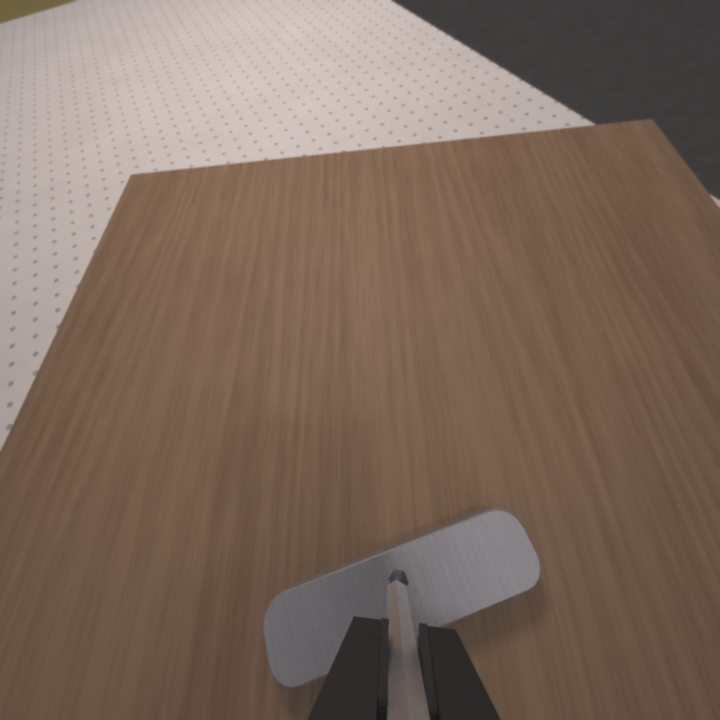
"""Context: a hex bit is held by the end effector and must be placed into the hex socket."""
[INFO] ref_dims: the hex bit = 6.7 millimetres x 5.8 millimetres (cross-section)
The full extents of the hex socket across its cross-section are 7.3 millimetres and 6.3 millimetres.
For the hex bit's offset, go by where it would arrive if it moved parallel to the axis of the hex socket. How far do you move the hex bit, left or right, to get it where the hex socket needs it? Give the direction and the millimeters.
1 mm right
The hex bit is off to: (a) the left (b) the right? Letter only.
a
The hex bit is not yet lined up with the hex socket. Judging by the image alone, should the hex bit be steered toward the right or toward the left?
Toward the right
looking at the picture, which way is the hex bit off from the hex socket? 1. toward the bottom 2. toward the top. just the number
2
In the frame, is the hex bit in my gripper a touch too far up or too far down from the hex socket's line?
up
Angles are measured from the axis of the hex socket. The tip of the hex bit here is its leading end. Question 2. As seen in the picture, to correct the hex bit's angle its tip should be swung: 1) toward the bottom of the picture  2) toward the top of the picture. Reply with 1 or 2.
1
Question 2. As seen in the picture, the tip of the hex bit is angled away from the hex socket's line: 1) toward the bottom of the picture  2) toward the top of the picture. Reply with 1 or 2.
2
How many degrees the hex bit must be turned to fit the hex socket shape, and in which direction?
16° counterclockwise
